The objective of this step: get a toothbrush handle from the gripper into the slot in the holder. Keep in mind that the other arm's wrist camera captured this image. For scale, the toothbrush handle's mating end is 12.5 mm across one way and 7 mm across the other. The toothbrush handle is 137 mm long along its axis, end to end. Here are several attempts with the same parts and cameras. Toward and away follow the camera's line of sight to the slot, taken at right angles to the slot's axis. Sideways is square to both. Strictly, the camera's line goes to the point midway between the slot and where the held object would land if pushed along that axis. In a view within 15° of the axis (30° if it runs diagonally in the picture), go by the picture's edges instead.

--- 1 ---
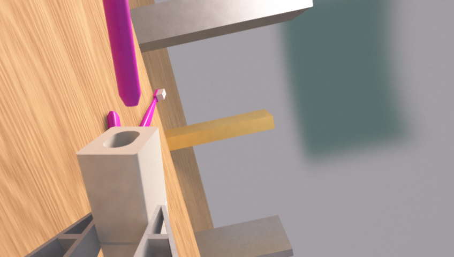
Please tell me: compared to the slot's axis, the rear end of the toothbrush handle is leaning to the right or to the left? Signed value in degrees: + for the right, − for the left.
0
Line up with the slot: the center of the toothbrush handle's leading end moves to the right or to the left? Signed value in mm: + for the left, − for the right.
4.8
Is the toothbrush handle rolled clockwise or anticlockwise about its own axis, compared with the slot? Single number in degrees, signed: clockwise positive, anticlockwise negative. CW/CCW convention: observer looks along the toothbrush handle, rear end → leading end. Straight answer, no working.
-23
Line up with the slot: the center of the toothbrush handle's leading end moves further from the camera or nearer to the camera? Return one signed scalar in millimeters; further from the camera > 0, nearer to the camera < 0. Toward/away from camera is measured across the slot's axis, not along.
-1.1
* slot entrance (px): [122, 138]
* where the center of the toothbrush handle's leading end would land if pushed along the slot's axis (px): [136, 135]

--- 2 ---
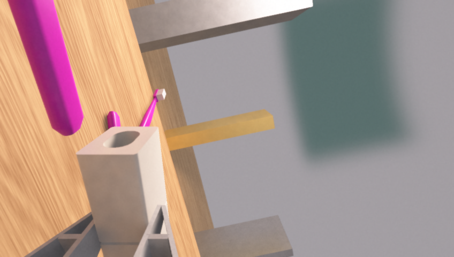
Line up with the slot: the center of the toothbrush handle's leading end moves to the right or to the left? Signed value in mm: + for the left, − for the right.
-15.4
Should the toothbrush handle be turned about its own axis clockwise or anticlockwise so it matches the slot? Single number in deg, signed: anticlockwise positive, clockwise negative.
0
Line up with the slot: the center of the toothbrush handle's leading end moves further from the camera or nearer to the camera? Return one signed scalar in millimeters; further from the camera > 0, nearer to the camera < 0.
-14.3
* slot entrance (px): [122, 138]
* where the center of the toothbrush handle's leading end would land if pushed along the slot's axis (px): [72, 134]

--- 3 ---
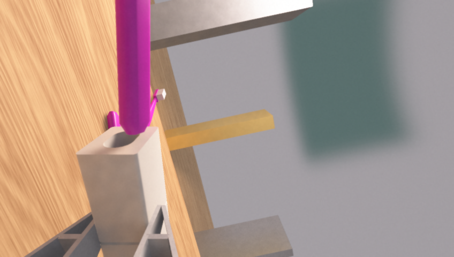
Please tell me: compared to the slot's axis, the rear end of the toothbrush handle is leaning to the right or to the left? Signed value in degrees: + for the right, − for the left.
7
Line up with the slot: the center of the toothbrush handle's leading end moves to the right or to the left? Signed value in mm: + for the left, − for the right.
4.6
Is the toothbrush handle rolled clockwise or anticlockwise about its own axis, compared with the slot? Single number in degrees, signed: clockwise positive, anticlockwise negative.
15
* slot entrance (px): [122, 138]
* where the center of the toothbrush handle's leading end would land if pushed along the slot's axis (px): [136, 138]

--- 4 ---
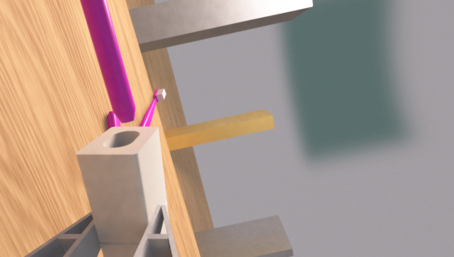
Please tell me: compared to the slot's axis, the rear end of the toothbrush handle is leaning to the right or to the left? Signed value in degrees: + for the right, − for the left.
-6
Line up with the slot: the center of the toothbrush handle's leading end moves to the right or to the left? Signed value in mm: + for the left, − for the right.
2.6
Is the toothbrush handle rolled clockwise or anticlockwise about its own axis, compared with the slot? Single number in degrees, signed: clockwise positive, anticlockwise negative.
-27
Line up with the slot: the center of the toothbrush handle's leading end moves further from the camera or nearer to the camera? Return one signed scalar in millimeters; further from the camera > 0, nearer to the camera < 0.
2.7
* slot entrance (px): [122, 138]
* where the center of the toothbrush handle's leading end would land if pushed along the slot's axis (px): [130, 139]

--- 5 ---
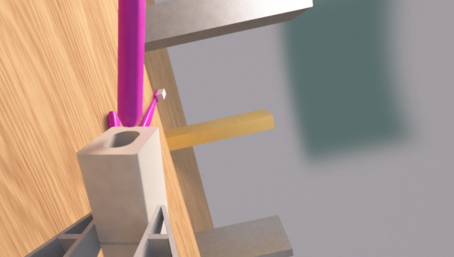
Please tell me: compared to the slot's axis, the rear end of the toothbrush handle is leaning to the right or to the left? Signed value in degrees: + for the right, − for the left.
9
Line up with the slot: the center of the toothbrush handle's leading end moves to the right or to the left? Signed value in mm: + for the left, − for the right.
3.3
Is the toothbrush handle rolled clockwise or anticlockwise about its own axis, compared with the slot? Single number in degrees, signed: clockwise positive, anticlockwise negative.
-6
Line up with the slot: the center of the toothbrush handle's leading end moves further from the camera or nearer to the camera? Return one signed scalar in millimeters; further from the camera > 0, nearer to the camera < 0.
-3.1
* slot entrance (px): [122, 138]
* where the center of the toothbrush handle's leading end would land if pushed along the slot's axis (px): [131, 134]

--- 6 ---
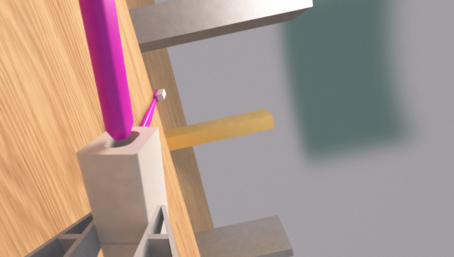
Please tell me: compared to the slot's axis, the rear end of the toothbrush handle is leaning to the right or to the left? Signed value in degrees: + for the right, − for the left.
0
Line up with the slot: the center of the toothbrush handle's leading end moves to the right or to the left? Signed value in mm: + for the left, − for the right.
0.0
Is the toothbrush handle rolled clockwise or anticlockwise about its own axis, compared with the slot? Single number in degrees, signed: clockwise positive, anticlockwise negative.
0
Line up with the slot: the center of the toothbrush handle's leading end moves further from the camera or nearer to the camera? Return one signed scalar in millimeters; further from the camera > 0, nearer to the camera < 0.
0.0
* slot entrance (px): [122, 138]
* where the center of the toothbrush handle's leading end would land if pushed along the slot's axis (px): [122, 138]

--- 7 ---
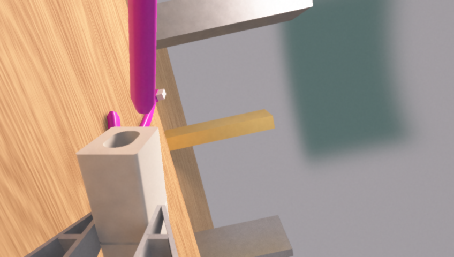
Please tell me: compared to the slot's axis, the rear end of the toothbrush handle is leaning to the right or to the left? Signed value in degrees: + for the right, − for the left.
7
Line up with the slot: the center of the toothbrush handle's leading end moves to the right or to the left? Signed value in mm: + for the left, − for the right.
8.2
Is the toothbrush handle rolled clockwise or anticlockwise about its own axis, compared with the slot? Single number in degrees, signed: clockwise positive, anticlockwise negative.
-34
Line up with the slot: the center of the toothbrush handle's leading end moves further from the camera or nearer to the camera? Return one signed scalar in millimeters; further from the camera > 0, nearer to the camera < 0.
-2.1
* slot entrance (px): [122, 138]
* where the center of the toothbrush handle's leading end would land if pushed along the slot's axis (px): [145, 133]

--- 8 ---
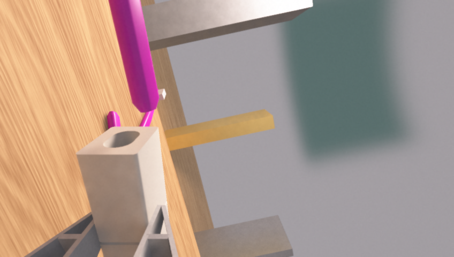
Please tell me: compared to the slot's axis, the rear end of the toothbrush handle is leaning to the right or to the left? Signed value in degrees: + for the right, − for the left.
-4
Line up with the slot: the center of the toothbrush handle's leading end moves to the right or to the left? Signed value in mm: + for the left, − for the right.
10.4
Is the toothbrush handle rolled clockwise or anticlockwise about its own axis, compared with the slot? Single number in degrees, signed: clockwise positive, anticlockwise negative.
12
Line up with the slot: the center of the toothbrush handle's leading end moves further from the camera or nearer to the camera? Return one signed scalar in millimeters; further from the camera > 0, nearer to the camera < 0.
-4.9
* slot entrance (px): [122, 138]
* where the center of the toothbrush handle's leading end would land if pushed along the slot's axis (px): [151, 130]
